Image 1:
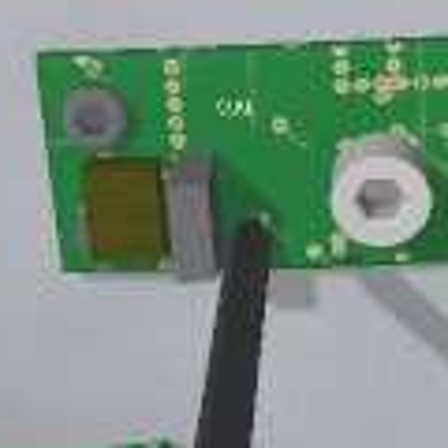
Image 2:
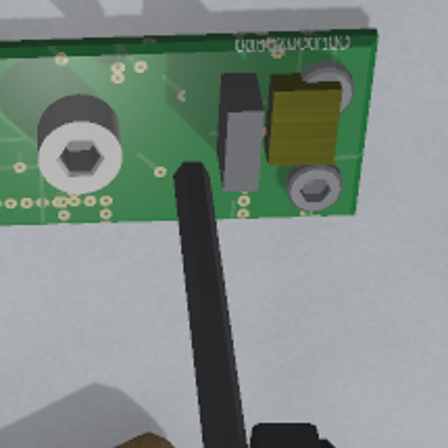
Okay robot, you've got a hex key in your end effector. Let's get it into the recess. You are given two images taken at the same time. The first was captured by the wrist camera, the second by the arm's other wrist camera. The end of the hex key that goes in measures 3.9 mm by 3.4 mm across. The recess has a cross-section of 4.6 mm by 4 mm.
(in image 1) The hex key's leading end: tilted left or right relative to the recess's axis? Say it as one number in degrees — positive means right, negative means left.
-1
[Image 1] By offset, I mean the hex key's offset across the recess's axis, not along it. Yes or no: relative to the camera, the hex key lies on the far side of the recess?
Yes
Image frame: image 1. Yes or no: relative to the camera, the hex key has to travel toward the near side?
Yes
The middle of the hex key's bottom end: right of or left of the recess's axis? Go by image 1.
left
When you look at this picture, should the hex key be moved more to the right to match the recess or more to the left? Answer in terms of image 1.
right
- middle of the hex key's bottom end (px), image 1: (250, 236)
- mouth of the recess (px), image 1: (381, 202)
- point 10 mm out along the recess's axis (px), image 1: (382, 251)
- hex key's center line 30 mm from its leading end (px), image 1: (225, 423)
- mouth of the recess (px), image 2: (80, 158)
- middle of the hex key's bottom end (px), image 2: (191, 174)
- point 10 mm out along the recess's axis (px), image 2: (83, 210)
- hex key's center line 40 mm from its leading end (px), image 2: (222, 425)
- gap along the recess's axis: 4.8 mm
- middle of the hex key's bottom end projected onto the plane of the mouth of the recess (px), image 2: (187, 149)
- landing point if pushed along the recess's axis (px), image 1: (254, 213)
